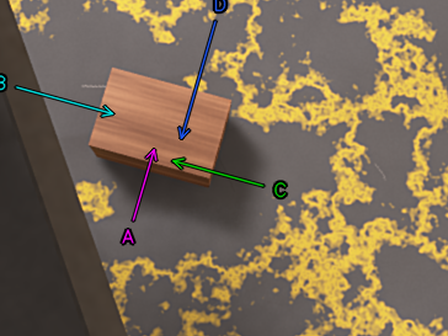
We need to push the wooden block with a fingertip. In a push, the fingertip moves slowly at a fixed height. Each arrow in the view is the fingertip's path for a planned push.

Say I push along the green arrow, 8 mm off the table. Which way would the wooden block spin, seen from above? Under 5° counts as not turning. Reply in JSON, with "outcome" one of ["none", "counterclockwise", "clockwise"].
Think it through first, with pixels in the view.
The push goes from (263, 185) to (173, 161).
In the view, it goes mostly left.
The center of mass is at (161, 129).
The push's line passes below the center of mass.
Pushing left, below the center of mass, turns it clockwise.
Answer: {"outcome": "clockwise"}
